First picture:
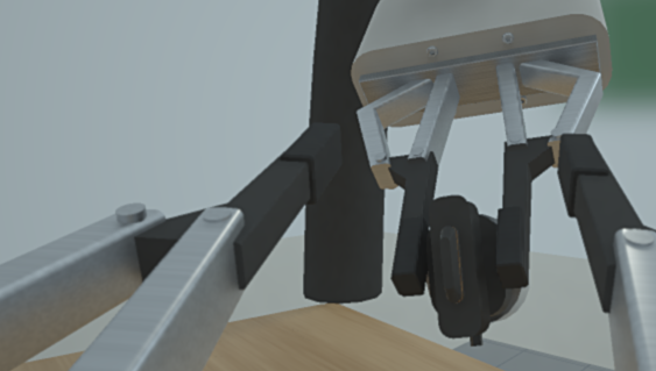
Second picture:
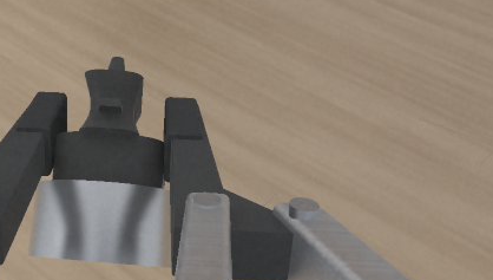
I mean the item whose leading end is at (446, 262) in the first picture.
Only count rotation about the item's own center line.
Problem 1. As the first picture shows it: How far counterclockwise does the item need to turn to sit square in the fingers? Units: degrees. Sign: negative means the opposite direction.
-1.7
